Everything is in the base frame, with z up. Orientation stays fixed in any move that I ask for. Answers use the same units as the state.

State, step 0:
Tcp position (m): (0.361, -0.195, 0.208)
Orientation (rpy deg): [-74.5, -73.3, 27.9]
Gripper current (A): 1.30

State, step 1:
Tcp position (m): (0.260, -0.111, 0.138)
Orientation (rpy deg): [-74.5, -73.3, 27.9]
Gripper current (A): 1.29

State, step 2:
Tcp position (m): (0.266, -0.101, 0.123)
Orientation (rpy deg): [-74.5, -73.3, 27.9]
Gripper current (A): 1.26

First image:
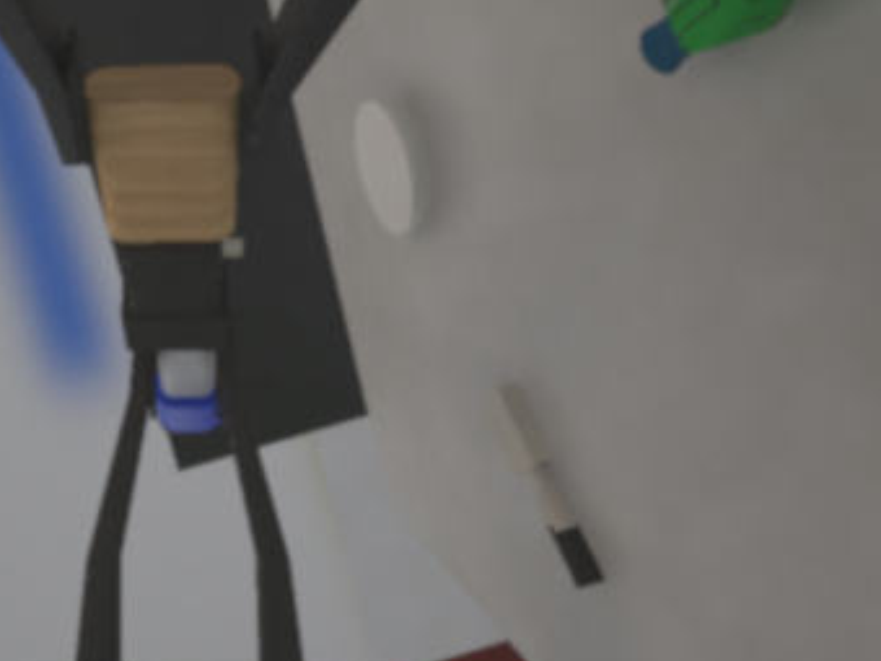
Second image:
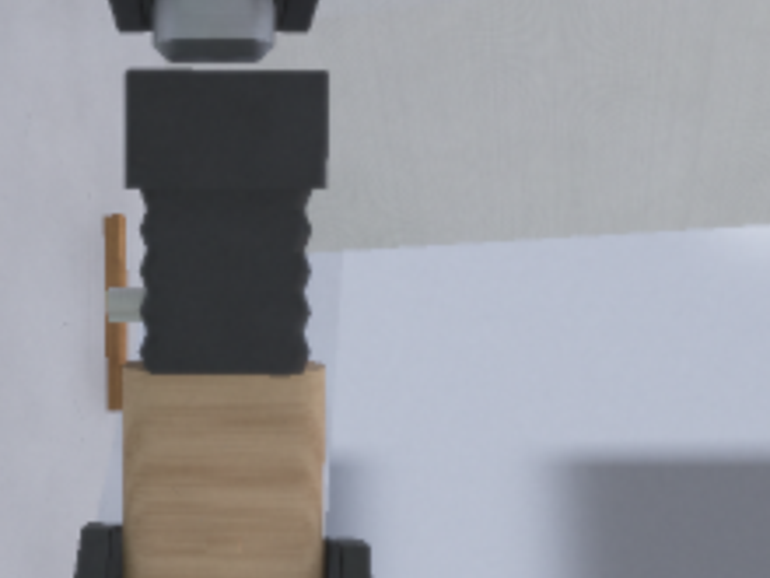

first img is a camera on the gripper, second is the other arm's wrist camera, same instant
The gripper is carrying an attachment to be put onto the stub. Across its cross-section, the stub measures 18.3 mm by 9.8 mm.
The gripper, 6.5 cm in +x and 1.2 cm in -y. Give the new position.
(0.331, -0.113, 0.123)
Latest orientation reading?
[-74.5, -73.3, 27.9]
